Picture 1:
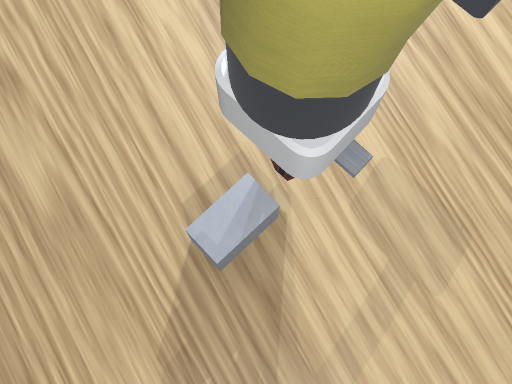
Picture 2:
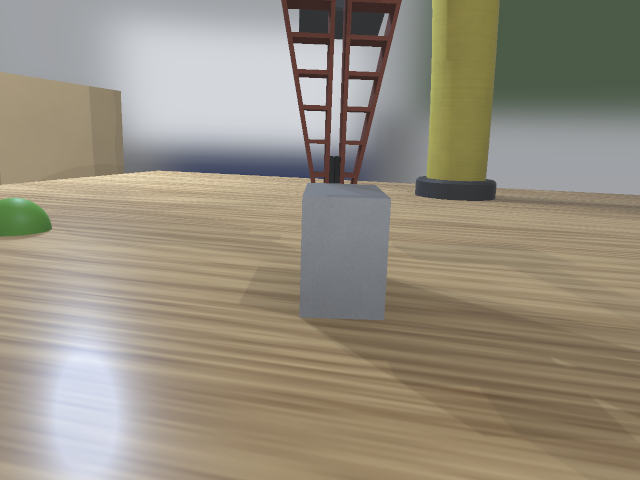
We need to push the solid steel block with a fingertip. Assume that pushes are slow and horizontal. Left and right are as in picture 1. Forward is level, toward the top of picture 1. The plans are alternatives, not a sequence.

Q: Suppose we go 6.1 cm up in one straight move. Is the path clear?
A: Yes.

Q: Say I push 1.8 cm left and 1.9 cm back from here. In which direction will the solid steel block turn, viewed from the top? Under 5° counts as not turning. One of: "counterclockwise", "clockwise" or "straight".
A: straight

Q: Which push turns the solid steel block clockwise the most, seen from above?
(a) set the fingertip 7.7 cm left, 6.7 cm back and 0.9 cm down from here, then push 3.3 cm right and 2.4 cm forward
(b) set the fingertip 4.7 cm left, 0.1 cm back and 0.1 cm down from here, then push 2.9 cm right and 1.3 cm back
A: (b)

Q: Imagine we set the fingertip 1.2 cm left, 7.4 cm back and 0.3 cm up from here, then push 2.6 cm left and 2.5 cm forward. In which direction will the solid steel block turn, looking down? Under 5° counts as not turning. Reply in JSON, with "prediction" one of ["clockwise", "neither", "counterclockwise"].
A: {"prediction": "clockwise"}

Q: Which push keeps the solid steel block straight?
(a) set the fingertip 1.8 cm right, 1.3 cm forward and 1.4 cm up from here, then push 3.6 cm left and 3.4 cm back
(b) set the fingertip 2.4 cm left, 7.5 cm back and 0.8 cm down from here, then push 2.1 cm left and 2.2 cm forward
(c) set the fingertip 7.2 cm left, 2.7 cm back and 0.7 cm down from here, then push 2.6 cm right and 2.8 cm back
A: (a)

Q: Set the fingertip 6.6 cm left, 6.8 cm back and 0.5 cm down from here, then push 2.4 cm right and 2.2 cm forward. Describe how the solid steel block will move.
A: It slides along with almost no turn.

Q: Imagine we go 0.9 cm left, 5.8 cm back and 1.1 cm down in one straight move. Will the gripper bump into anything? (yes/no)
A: yes

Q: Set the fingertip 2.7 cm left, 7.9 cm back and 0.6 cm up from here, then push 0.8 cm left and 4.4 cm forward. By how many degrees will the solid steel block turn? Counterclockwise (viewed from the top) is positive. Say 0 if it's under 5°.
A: -28

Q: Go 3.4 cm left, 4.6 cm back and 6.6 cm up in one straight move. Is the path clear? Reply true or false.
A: false

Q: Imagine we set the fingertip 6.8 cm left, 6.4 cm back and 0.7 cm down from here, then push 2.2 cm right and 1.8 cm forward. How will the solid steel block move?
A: It slides along with almost no turn.

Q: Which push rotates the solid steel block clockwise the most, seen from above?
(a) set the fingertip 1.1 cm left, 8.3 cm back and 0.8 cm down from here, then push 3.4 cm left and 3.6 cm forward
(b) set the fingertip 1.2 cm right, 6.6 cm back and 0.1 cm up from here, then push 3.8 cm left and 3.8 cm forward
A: (a)

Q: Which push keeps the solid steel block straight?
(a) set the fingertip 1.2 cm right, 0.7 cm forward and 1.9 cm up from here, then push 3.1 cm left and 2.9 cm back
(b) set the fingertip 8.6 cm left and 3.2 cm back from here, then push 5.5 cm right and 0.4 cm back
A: (a)
